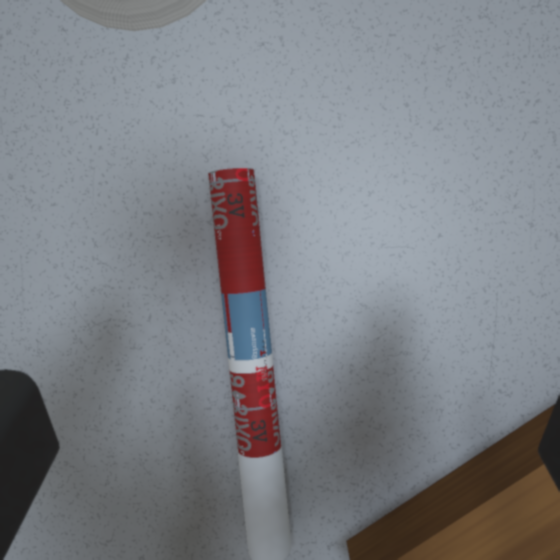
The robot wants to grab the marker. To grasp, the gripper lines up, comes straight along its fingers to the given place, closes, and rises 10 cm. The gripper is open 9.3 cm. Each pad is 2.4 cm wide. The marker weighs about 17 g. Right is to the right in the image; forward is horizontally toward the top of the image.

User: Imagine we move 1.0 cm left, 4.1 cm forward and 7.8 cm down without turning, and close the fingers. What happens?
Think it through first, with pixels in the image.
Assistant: Open fingertips: (129, 211) and (398, 210)
Their height above the table: 1.0 cm
Way in: clear.
The fingers overlap it by 1.3 cm from their tips.
Width at the pads: 1.5 cm
Once gripped, the pads press on it head-on.
Weight: about 17 g
Center of mass: (251, 369)
The pads can hold that.
Answer: It's held firmly, and lifts cleanly.

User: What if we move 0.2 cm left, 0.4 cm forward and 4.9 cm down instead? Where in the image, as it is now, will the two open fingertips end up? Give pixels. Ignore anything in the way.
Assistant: (130, 335) and (449, 336)
